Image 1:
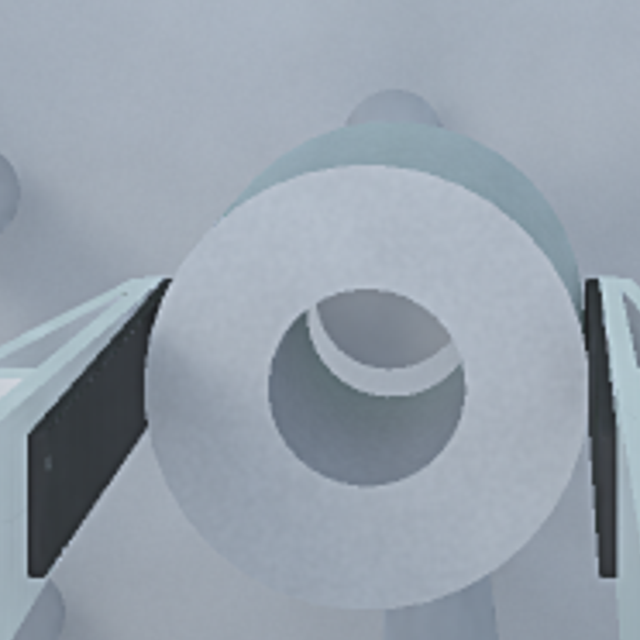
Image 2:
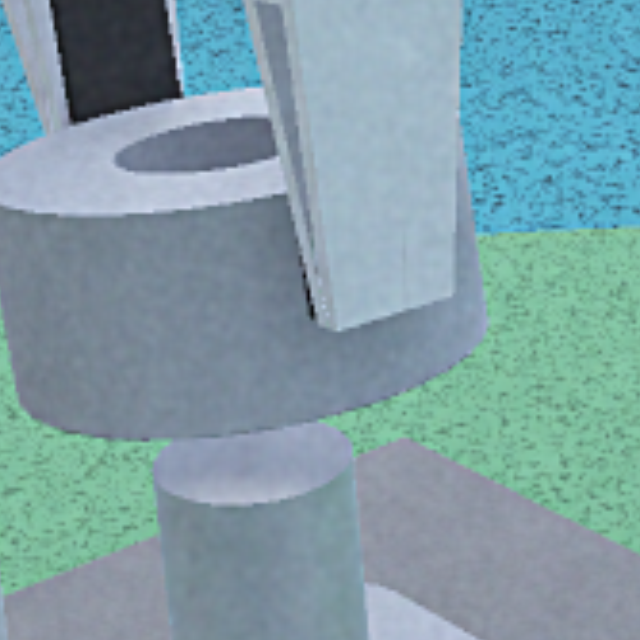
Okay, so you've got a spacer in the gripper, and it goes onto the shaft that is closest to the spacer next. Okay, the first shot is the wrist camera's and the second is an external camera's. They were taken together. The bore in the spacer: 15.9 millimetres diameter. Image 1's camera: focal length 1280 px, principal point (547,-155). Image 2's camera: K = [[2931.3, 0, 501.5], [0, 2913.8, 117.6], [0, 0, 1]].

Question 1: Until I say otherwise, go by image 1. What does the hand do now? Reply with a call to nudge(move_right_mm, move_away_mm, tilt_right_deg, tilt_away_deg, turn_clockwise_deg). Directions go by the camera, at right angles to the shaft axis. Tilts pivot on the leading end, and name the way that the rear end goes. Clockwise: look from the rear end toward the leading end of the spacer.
nudge(0.1, 1.0, 7, 0, 0)
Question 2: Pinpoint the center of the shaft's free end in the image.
(393,292)
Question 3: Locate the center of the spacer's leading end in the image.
(392,311)
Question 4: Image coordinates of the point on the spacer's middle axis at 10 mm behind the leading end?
(377,354)
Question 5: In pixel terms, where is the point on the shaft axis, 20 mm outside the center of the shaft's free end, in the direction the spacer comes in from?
(393,373)
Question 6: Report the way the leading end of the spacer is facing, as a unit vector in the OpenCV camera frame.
[0.00, 0.00, 1.00]
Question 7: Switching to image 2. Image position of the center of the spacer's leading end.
(254,355)
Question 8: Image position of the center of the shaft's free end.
(252,458)
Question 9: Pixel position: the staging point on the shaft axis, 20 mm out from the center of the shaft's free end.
(228,215)
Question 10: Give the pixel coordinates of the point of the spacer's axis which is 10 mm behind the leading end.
(233,229)
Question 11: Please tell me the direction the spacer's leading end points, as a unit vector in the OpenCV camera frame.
[0.13, 0.96, 0.24]
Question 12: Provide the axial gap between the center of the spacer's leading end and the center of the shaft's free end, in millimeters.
8 mm
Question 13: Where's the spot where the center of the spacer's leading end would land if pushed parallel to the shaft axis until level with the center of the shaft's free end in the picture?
(263,454)
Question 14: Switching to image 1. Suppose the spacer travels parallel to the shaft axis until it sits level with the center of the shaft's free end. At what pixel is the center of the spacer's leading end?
(392,282)
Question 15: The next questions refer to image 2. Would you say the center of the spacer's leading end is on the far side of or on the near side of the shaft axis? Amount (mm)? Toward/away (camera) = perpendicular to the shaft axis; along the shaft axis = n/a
Far side, 1 mm
